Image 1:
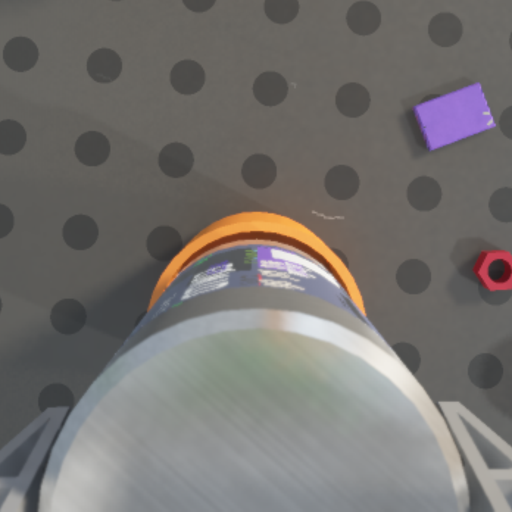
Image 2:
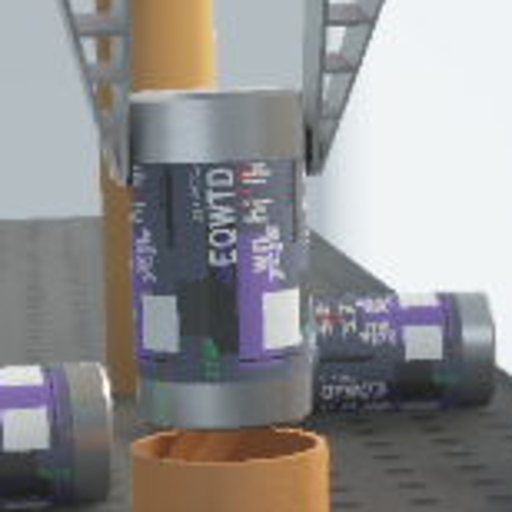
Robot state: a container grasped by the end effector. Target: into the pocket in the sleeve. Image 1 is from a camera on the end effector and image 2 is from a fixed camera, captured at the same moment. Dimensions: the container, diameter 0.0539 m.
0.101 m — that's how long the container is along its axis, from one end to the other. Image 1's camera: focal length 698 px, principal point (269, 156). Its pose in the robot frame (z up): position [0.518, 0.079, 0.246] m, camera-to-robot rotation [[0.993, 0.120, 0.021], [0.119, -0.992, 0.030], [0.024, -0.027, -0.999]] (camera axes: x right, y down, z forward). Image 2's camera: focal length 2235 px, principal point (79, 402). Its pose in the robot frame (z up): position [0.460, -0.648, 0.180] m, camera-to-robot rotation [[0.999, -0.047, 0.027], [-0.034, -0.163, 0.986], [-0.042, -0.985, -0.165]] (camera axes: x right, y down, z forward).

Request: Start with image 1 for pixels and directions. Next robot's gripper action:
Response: It's lined up and straight, so push it straight in.

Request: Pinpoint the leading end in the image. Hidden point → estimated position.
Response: (254, 340)

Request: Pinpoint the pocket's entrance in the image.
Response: (256, 332)

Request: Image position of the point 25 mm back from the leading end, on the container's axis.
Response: (254, 365)

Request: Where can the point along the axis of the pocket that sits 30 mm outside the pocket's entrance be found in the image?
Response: (257, 361)

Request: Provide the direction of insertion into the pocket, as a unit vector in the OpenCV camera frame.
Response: [-0.02, 0.03, 1.00]

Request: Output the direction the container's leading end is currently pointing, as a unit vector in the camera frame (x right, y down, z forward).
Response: [-0.02, 0.03, 1.00]

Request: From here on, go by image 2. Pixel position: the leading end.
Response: (224, 418)

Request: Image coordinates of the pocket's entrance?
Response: (227, 444)

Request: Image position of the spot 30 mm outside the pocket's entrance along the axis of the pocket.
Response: (224, 349)

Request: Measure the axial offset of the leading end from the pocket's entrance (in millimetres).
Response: 8.4 mm

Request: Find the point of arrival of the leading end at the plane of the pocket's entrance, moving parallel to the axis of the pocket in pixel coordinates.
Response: (225, 444)

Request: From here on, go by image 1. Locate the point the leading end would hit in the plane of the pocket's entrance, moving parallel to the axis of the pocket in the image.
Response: (254, 333)
